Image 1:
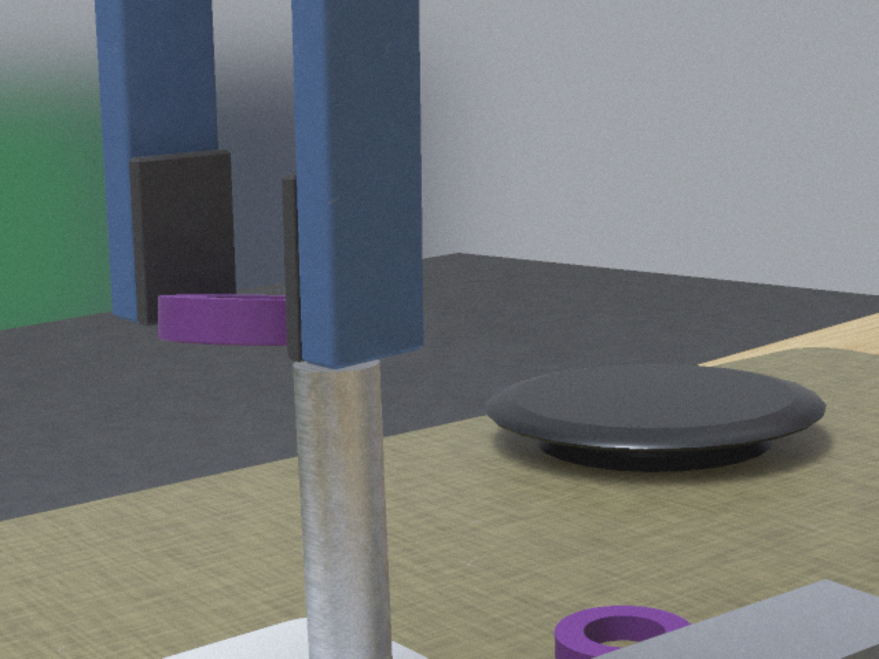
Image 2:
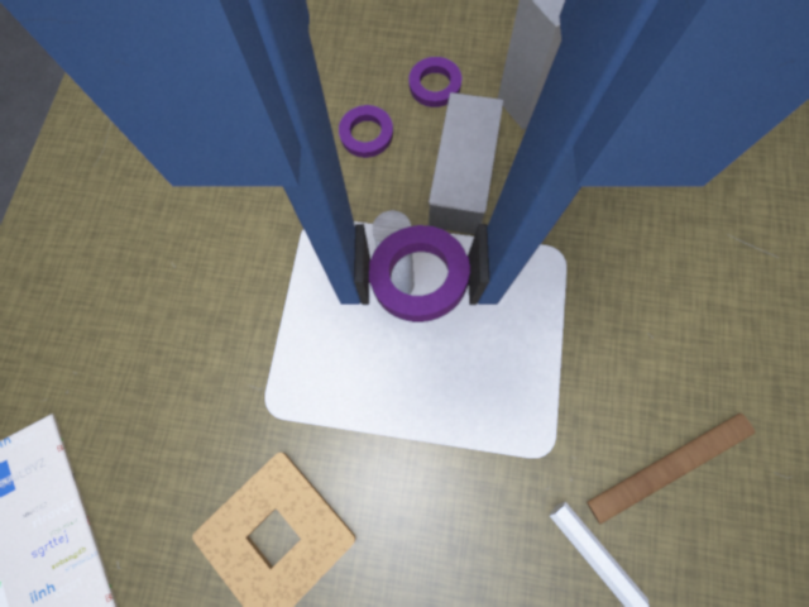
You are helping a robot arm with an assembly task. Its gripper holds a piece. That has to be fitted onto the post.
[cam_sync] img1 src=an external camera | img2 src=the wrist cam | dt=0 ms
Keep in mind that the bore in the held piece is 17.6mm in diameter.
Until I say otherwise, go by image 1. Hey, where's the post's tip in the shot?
(336, 363)
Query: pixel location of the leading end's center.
(269, 340)
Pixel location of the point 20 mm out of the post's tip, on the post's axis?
(329, 230)
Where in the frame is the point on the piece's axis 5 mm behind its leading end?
(270, 303)
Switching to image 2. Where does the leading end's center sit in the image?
(419, 277)
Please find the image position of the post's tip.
(391, 228)
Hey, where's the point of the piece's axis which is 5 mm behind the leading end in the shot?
(418, 269)
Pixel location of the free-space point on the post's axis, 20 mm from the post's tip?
(387, 199)
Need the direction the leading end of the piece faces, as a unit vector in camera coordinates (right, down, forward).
[0.10, 0.40, 0.91]
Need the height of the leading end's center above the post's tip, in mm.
7.9 mm
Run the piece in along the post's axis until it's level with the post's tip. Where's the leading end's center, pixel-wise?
(419, 285)
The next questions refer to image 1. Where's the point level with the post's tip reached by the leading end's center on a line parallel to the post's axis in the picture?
(273, 396)
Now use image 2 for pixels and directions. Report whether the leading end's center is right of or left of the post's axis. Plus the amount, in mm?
right, 7.4 mm
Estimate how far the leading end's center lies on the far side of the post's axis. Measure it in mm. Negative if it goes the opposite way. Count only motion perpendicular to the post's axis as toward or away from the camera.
-20.8
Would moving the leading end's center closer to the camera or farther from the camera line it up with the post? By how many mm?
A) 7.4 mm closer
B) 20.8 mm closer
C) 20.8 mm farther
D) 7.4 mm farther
C
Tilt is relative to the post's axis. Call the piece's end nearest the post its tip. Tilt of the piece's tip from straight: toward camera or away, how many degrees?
Toward, 8°
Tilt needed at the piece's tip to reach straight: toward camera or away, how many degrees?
Away, 8°
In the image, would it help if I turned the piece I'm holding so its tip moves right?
No
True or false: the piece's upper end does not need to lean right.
false
